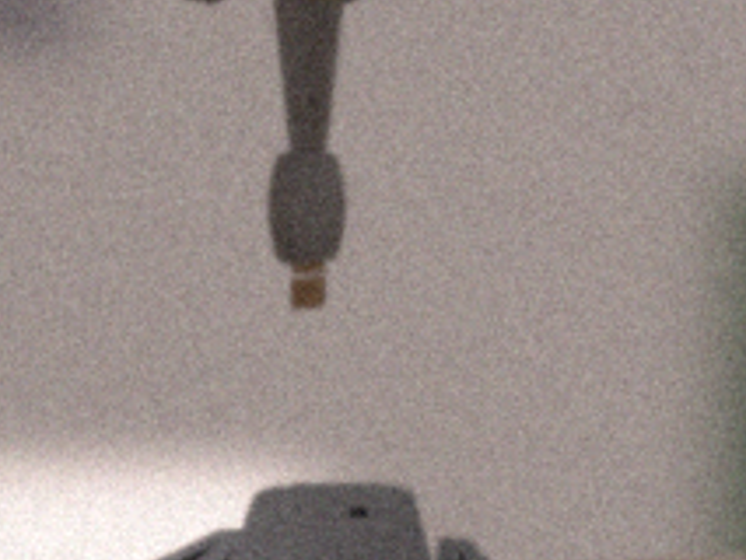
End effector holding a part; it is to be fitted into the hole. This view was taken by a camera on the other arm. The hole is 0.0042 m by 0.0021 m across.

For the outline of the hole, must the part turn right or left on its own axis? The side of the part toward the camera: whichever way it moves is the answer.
right
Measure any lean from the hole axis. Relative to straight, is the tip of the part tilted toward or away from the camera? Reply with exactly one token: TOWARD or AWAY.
AWAY
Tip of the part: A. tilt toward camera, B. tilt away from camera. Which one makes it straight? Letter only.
A
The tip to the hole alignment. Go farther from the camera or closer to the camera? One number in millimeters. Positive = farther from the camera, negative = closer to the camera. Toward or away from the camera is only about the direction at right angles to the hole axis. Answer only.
-2.8
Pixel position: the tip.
(307, 307)
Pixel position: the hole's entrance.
(358, 512)
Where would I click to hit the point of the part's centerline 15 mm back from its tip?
(308, 163)
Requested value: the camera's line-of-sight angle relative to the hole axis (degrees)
75
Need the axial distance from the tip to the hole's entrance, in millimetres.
21.6
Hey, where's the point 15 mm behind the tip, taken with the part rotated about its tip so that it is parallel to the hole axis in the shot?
(308, 163)
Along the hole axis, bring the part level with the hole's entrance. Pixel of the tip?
(306, 506)
